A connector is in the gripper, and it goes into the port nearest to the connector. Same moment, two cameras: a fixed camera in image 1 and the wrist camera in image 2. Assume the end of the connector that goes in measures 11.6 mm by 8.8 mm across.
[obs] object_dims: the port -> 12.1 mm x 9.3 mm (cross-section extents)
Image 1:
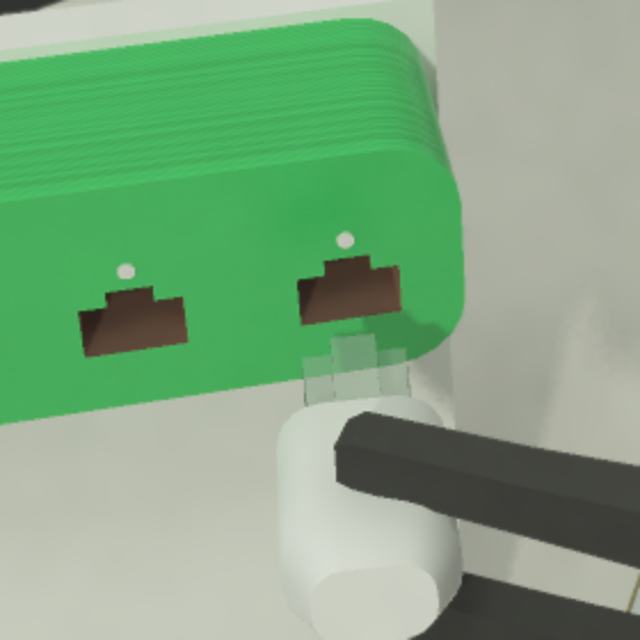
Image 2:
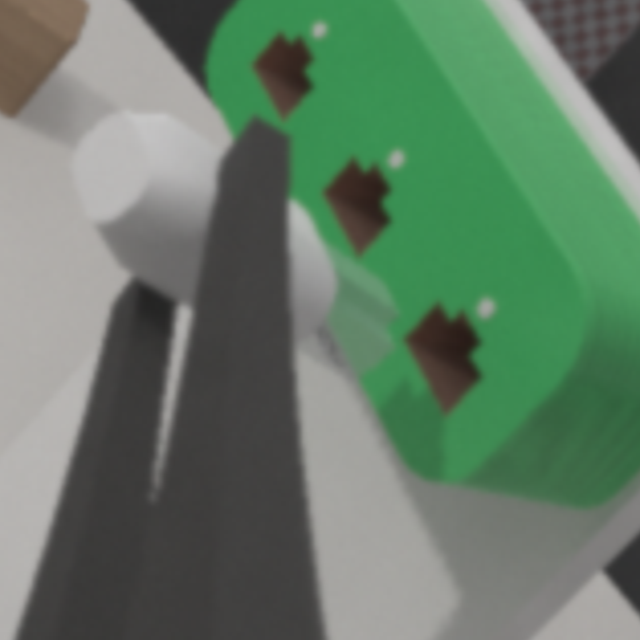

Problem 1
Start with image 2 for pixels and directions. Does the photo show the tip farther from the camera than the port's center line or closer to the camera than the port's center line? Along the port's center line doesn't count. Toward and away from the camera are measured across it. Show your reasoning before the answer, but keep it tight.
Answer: Image 2: tip at [357, 328], port at [442, 357]
Image 1: tip at [356, 377], port at [349, 295]
Let g be the gap along the axis, d the offset away from image 2's camera, and s the offset downward in image 2
s ≈ -0.8 mm
In image 2 it looks 10.2 mm out along the axis: 0.65 g + 0.76 d = 10.2
In image 1 it looks -1.3 mm across the axis (right is positive): -0.85 d + 0.53 s = -1.3
Solving: g = 14.5 mm, d = 1.0 mm
Answer: farther
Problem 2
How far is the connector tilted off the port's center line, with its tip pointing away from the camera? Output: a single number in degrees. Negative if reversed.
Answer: 3
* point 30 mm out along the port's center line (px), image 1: [388, 469]
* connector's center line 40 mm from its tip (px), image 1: [372, 578]
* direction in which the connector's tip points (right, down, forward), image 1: [-0.13, -0.36, 0.92]
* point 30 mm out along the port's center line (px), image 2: [267, 313]
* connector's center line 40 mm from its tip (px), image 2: [139, 185]
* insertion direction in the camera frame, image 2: [0.67, 0.35, 0.65]
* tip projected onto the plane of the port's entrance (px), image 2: [437, 349]
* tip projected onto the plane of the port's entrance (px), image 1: [338, 297]
